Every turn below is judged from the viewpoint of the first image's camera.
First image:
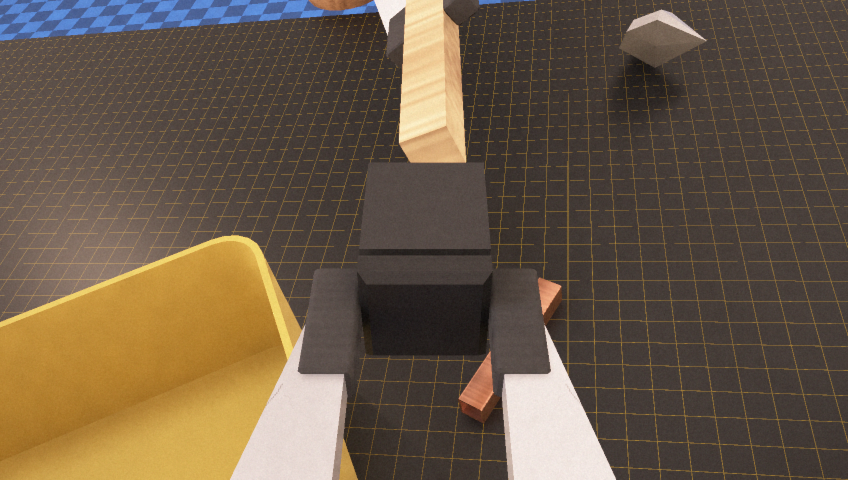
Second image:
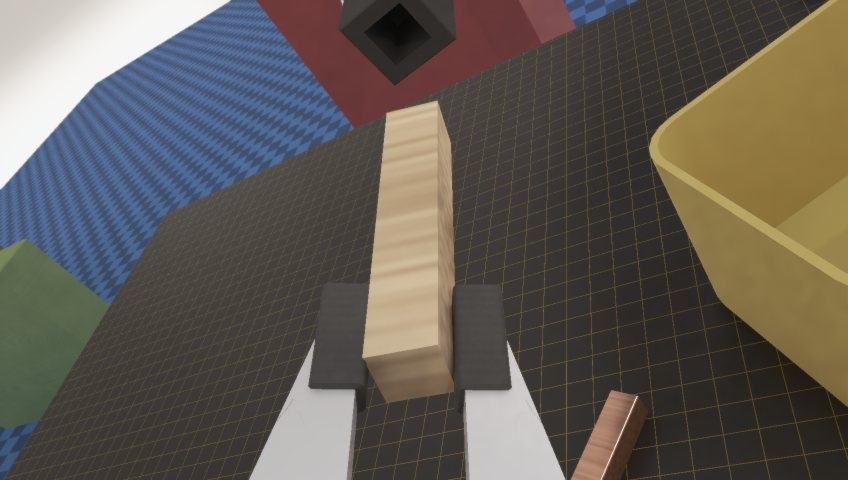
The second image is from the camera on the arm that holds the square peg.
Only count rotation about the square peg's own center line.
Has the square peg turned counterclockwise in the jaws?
No
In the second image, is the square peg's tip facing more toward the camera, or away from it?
Away
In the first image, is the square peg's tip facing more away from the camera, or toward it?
Toward
